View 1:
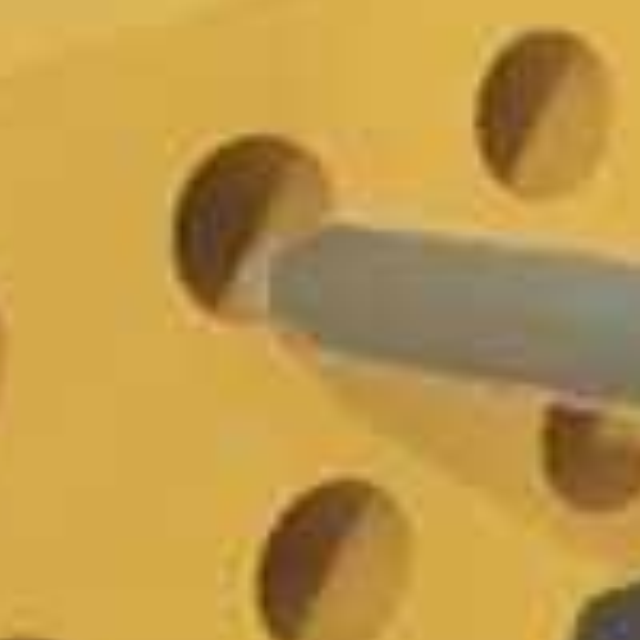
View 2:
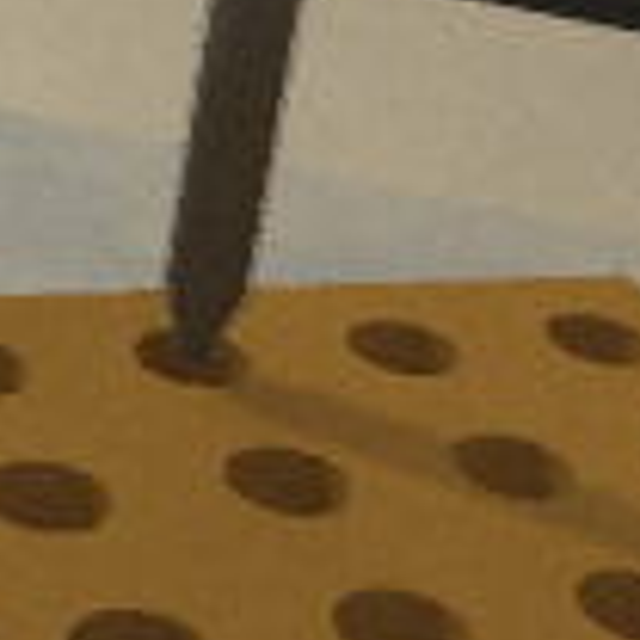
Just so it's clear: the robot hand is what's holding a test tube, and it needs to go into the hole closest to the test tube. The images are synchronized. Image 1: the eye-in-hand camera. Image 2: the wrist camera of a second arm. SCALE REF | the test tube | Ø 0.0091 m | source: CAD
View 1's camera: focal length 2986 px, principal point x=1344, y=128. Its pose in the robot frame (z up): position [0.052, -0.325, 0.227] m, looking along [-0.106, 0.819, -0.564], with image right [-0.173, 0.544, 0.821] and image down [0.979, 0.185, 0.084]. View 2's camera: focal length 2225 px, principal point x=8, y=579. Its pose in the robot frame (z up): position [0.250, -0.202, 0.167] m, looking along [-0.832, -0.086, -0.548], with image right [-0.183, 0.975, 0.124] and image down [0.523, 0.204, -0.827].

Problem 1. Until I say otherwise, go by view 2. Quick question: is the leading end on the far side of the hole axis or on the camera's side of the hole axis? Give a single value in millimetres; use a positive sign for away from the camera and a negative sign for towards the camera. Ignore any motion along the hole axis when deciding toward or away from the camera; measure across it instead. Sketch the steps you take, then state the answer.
View 2: leading end at x=191, y=368, hole at x=193, y=357
View 1: leading end at x=251, y=273, hole at x=257, y=229
Let g be the gap along the axis, d the offset away from view 2's camera, and s the offset to the right in view 2
s ≈ 0.1 mm
In view 2 it looks -1.1 mm out along the axis: 0.89 g + 0.45 d = -1.1
In view 1 it looks 2.8 mm across the axis (down is positive): -1.0 d - 0.01 s = 2.8
Solving: g = 0.2 mm, d = -2.8 mm
Answer: -2.8
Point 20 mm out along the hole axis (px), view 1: x=467, y=264
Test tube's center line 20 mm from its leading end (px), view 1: x=457, y=305
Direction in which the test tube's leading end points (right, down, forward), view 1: [-0.81, -0.07, 0.58]
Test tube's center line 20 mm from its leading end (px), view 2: x=224, y=178
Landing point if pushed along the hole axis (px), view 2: x=191, y=369
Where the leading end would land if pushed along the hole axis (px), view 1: x=250, y=273
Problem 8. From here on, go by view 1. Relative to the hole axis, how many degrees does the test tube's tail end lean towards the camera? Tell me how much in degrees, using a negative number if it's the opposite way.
1
